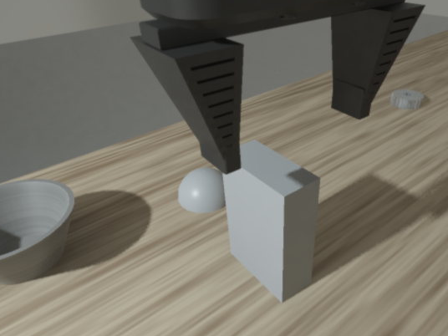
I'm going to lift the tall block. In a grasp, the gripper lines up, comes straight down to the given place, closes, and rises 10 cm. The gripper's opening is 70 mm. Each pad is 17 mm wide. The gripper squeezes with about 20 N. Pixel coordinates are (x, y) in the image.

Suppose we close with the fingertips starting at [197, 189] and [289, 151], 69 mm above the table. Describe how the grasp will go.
It's held firmly, and lifts cleanly.
